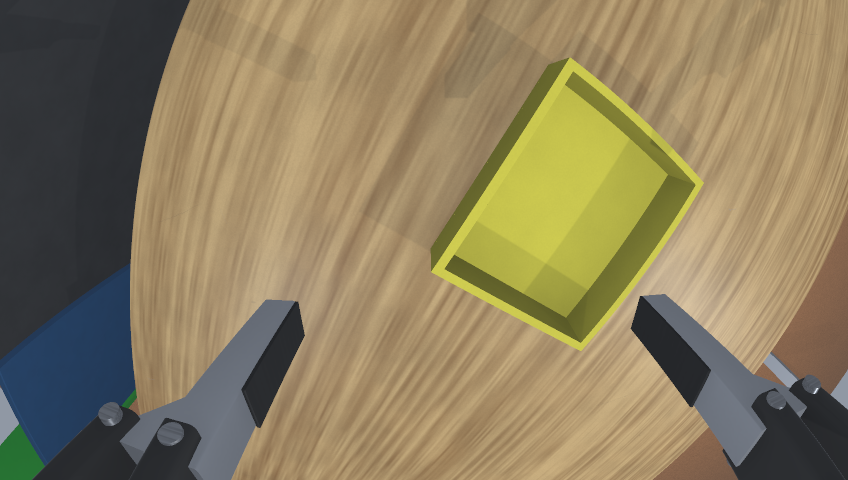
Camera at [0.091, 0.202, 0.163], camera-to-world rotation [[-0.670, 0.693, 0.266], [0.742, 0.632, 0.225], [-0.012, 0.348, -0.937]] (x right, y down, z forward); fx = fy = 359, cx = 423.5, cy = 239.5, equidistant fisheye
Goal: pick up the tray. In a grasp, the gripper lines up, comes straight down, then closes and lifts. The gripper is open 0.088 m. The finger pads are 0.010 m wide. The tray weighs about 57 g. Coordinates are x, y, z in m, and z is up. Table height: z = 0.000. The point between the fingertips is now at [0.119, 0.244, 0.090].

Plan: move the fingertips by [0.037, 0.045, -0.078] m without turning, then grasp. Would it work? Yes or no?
No
